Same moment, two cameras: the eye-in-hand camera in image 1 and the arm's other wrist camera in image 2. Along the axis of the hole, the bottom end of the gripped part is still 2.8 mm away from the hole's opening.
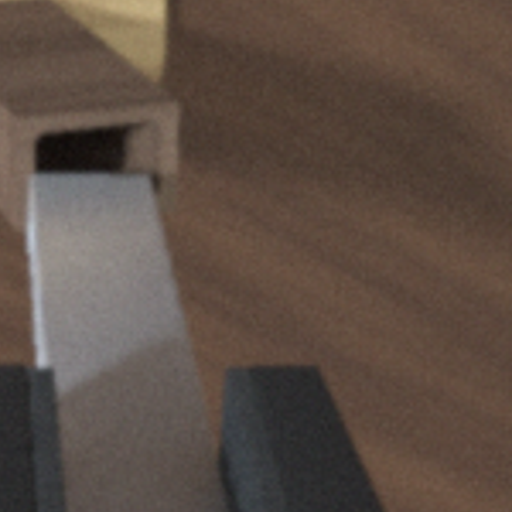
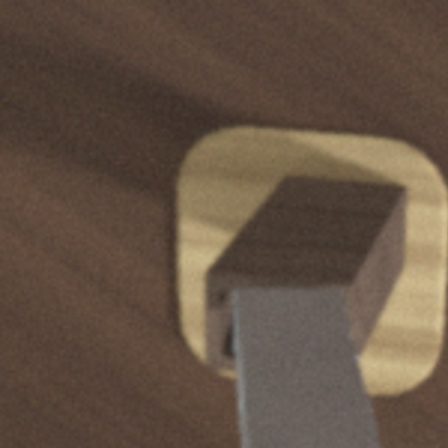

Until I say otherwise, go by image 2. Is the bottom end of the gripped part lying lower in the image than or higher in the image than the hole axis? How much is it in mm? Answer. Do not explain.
3 mm higher
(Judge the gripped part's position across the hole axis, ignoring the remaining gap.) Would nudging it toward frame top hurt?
Yes
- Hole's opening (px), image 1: (98, 166)
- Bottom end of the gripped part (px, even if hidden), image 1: (88, 204)
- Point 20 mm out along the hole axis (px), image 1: (164, 232)
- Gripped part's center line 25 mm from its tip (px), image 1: (103, 299)
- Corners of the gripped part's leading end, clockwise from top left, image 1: (33, 176), (145, 177), (142, 232), (32, 231)
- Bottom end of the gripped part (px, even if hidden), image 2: (287, 314)
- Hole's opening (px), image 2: (275, 328)
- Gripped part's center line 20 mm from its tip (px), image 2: (297, 377)
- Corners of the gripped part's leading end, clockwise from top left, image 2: (238, 289), (336, 289), (334, 338), (238, 338)
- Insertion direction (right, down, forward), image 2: [0.29, -0.48, 0.83]
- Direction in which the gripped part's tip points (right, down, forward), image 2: [0.00, -0.50, 0.87]
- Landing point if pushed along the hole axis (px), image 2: (292, 306)
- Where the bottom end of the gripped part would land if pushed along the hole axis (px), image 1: (80, 195)
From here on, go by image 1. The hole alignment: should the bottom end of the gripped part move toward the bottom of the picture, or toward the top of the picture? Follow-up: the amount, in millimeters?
3 mm up
